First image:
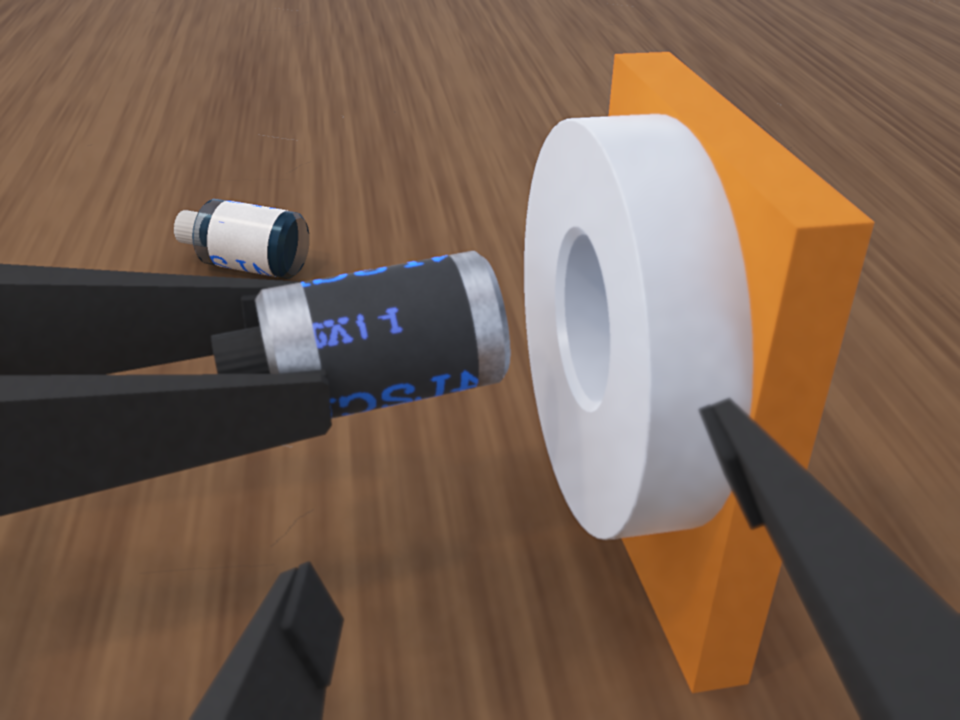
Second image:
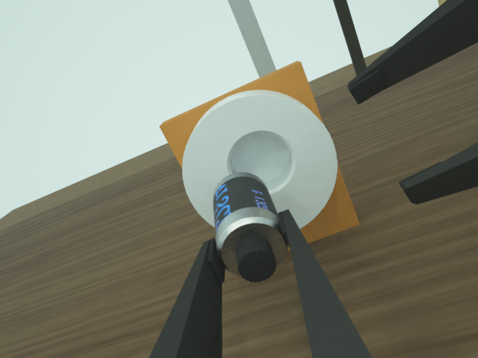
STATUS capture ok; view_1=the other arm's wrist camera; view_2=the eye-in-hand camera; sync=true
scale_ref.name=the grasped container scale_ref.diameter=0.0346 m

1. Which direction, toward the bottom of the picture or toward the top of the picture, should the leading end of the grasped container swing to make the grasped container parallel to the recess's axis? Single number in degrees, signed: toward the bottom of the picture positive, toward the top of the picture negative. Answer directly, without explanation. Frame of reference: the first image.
6.2
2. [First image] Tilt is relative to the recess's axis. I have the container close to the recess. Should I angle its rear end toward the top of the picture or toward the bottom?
Top
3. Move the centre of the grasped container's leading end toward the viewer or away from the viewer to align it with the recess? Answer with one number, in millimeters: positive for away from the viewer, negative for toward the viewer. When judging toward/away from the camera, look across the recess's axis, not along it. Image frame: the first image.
-20.3
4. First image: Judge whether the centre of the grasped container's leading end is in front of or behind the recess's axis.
Behind
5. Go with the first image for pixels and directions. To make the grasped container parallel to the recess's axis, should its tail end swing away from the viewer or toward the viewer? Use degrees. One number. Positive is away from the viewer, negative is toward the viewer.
1.4
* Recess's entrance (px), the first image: [580, 319]
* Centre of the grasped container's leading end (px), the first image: [492, 315]
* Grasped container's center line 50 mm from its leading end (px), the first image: [299, 354]
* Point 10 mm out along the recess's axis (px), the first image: [540, 323]
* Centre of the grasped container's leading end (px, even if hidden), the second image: [240, 196]
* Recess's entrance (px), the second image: [261, 164]
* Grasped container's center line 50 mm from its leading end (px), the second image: [251, 241]
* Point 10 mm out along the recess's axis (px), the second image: [262, 169]
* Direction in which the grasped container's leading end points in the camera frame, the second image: [-0.10, -0.40, 0.91]
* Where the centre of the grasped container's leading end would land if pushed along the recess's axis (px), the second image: [240, 185]
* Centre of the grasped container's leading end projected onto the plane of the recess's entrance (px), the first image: [557, 310]
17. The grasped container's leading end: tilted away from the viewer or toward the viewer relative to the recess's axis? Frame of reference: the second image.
Toward
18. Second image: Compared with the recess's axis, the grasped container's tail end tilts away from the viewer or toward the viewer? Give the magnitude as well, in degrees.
Away, 2.8 degrees
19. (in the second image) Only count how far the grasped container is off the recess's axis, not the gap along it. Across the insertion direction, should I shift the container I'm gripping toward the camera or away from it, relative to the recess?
I should shift it toward the camera.
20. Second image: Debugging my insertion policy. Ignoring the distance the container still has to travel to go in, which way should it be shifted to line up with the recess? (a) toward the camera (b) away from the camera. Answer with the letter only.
a
